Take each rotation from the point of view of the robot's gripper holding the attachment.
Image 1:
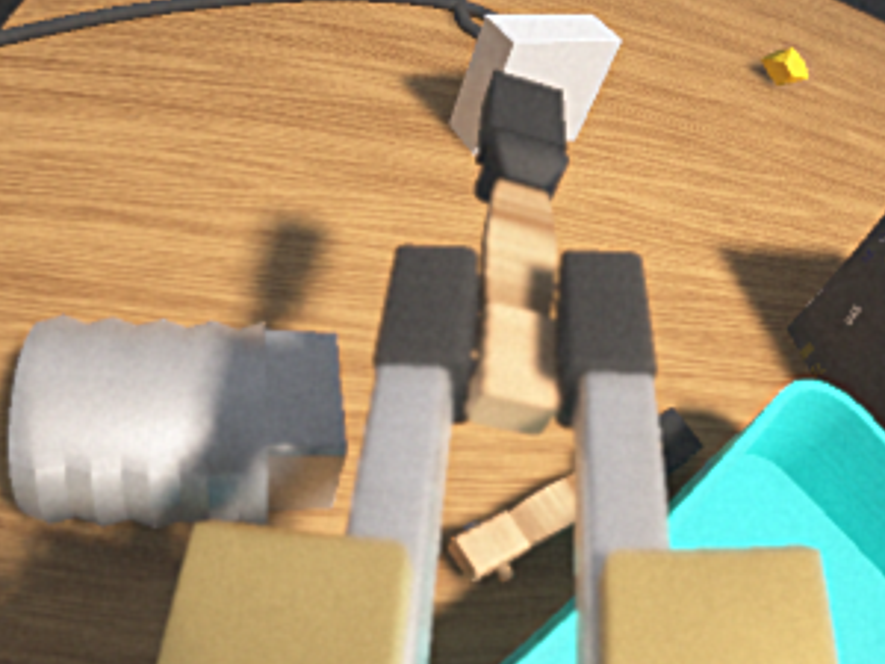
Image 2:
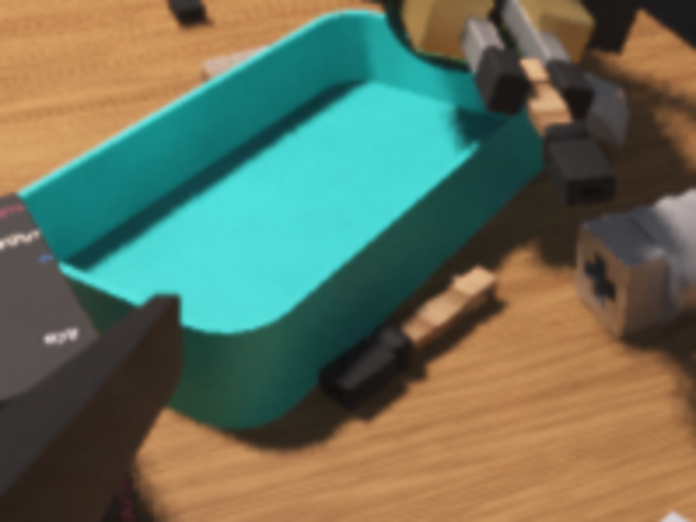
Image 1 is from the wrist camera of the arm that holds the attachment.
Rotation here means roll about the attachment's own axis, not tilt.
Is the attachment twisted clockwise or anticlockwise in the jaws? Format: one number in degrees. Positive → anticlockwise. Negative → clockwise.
-17
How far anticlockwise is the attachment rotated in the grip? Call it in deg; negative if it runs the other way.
-17
